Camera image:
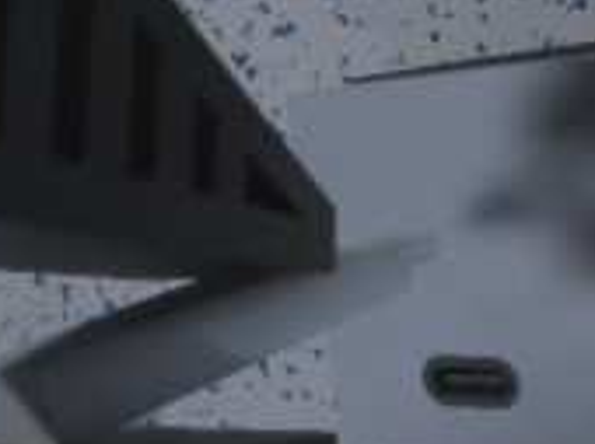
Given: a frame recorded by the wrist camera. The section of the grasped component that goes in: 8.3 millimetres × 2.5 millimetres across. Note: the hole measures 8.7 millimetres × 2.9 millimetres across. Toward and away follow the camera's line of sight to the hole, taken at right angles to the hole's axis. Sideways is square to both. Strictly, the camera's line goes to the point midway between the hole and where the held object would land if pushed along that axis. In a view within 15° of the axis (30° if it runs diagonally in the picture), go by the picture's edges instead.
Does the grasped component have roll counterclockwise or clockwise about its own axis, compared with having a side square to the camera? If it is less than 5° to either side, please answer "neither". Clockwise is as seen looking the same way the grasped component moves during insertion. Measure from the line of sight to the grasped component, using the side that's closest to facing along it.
Clockwise

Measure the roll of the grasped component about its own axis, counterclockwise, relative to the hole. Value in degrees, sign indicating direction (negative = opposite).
3

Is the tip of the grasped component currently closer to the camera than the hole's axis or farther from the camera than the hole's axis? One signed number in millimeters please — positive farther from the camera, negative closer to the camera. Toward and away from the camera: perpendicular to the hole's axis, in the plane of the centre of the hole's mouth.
-5.9

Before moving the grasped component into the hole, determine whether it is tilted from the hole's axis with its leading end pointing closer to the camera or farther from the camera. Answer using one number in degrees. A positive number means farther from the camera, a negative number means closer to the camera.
0
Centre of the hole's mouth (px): [470, 381]
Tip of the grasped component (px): [402, 248]
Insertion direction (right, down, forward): [0.46, -0.28, 0.84]
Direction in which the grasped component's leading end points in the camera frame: [0.45, -0.29, 0.84]
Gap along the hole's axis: 8.0 mm
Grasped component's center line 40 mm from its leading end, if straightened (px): [33, 394]
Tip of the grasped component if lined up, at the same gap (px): [422, 409]
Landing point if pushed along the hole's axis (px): [452, 229]
